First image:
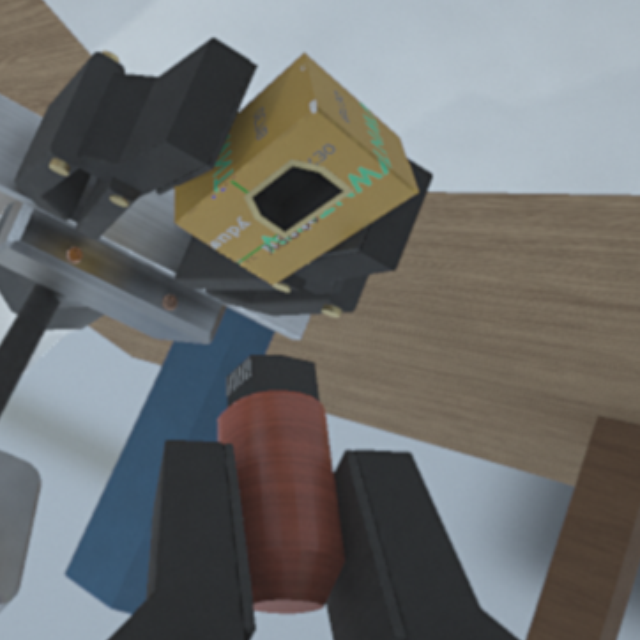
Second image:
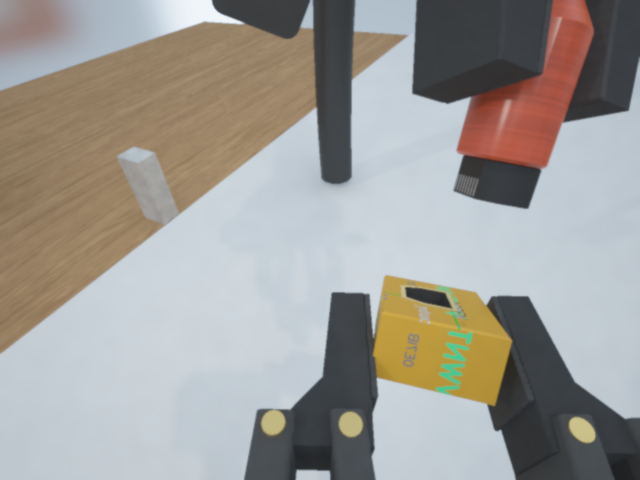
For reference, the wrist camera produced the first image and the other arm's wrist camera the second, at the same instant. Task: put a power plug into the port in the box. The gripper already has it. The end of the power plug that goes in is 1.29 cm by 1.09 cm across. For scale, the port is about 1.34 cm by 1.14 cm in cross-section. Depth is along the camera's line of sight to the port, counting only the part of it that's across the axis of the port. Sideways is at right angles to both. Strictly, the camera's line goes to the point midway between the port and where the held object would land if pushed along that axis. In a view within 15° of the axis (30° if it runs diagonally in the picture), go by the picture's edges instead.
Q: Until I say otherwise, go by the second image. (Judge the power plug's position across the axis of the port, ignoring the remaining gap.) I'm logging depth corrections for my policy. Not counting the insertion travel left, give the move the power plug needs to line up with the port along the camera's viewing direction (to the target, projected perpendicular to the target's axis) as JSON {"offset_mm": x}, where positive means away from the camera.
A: {"offset_mm": 13.3}
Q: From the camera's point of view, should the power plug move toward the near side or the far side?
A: Toward the far side.
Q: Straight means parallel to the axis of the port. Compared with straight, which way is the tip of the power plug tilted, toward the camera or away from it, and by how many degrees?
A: Away from the camera, 4°
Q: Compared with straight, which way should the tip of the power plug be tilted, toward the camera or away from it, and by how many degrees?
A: Toward the camera, 4°
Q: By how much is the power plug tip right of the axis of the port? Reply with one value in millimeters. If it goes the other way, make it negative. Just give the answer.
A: 8.2
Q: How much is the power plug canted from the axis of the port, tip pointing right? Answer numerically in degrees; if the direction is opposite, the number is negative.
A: -4
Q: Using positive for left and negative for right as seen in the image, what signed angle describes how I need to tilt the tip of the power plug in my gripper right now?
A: -4°
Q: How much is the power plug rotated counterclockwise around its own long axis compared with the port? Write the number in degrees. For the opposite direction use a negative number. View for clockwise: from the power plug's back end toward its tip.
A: 19
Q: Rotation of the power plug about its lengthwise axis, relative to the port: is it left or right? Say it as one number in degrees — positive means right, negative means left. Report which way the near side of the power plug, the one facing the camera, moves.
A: 19
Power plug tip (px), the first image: [266, 371]
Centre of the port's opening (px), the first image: [292, 197]
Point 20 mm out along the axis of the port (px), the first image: [307, 281]
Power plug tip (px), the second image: [485, 199]
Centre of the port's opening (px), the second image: [426, 296]
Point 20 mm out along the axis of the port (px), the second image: [442, 222]
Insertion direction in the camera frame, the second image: [-0.15, 0.97, 0.19]
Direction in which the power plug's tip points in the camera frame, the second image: [-0.18, 0.94, 0.27]
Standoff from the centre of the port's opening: 27.9 mm
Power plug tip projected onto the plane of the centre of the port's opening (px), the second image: [457, 320]
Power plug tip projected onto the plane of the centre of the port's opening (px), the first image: [253, 253]
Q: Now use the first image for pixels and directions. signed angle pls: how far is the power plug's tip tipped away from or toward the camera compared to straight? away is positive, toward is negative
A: -5°
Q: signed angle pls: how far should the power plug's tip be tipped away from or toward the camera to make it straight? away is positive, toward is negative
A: +5°
